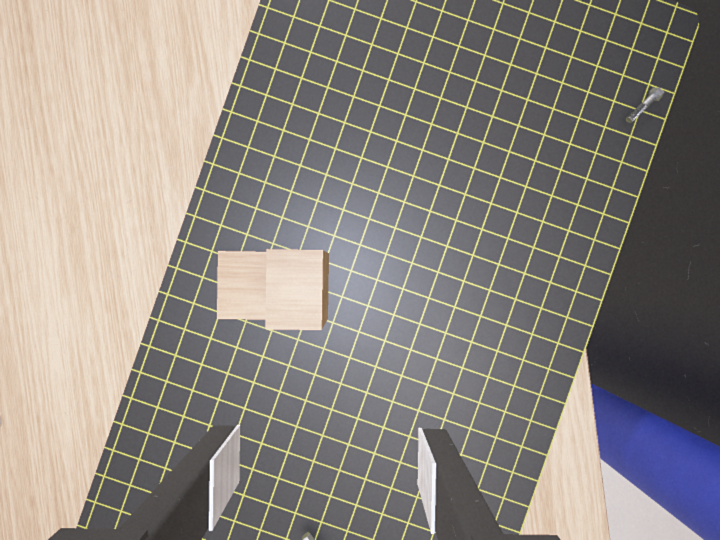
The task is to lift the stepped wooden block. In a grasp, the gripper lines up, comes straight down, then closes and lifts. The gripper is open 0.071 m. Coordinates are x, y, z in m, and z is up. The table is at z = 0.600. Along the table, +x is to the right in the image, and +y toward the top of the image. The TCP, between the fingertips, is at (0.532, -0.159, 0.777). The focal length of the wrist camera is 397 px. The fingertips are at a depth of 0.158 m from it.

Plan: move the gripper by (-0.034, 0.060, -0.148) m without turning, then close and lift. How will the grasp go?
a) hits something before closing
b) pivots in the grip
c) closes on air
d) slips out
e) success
e

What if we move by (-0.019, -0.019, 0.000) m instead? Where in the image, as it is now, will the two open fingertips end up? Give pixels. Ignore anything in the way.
(192, 502) and (370, 504)

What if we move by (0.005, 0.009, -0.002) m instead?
(253, 429) and (429, 431)
